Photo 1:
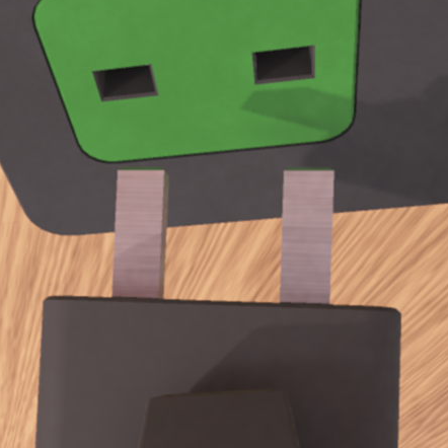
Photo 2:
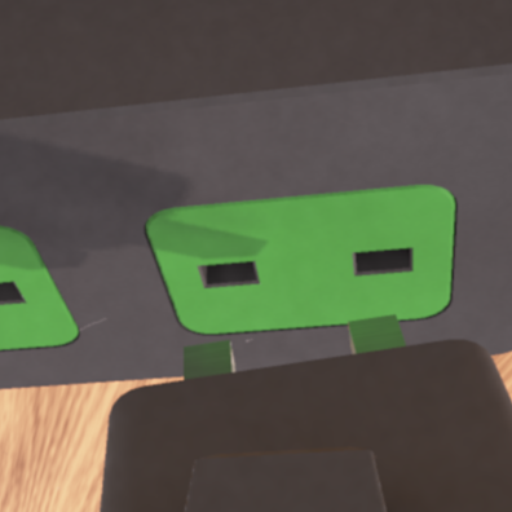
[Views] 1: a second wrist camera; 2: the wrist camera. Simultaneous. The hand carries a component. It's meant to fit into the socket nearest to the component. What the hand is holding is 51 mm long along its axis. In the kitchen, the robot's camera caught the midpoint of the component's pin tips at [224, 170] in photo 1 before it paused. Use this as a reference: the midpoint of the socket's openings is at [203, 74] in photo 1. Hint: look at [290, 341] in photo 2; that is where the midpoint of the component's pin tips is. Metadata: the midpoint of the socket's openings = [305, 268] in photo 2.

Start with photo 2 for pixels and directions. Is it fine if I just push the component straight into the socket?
Not yet. Tilt the component's tail end 4° to the left and 27° further from the camera, pivoting on its tip. Shift the component 2 mm to the right and 4 mm further from the camera. Then guide it straight in.
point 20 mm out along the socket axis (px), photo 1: [206, 189]
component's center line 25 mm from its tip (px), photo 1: [217, 358]
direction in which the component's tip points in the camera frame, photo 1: [0.04, -1.00, 0.07]
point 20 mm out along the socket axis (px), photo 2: [310, 392]
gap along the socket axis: 14 mm
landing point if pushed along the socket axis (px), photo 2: [287, 254]
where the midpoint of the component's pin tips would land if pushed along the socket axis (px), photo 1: [222, 92]
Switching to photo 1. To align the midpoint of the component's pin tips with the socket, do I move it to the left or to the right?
left
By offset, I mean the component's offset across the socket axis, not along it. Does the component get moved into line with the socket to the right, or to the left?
left
